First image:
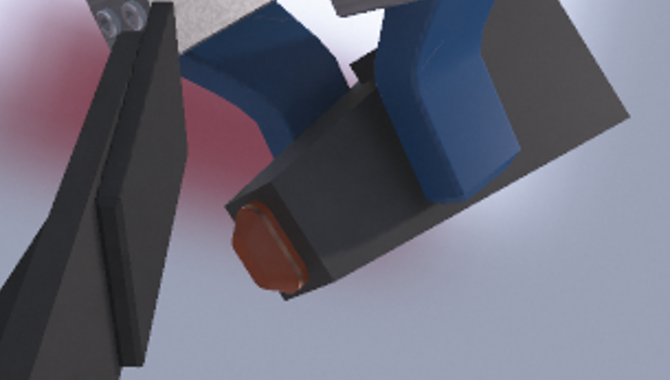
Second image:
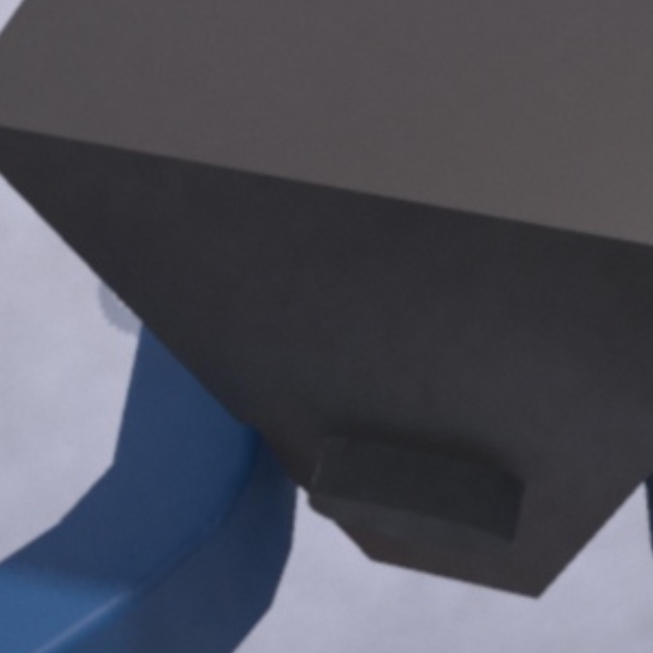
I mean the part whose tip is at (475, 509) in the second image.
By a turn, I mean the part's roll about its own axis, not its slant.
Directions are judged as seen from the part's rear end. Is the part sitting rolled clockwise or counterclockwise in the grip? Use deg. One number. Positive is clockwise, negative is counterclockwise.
13

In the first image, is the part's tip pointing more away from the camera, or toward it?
Toward
